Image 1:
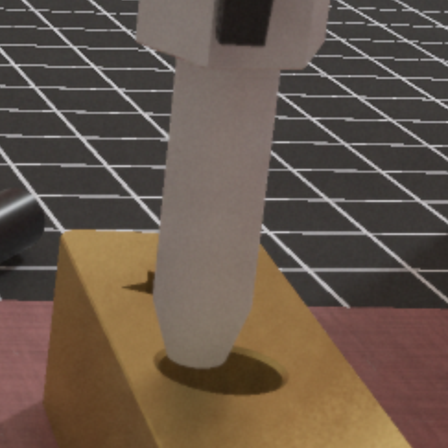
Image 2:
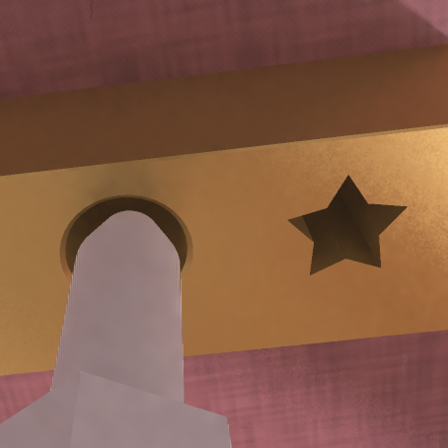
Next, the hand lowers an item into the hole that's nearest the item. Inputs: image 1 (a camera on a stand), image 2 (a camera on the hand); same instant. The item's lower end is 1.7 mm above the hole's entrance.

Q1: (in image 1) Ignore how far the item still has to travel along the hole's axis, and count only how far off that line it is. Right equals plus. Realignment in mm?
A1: 4.1 mm
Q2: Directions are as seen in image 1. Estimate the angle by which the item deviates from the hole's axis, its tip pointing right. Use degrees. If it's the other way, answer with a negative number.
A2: 1
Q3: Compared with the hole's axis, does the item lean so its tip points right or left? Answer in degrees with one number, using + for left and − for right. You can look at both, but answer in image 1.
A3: -1
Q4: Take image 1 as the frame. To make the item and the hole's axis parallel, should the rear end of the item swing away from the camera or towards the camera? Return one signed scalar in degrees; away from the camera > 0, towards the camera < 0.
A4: 4
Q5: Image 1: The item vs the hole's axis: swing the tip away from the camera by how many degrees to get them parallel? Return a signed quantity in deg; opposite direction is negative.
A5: -4
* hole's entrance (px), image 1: (221, 368)
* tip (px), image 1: (196, 354)
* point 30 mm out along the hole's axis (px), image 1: (246, 185)
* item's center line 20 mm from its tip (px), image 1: (209, 237)
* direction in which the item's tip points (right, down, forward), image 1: [-0.07, 0.91, 0.40]
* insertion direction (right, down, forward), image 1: [-0.10, 0.94, 0.34]
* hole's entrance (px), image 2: (126, 254)
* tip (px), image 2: (129, 237)
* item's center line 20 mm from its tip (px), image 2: (124, 309)
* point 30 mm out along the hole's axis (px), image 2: (132, 378)
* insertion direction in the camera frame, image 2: [-0.01, -0.52, 0.85]
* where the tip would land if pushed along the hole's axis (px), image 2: (129, 232)
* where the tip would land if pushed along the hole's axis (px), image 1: (194, 364)
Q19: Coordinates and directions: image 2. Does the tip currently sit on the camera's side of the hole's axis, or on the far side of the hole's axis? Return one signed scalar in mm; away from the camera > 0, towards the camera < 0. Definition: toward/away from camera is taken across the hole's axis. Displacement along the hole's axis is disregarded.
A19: -4.0
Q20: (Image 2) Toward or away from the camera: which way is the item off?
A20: Toward the camera
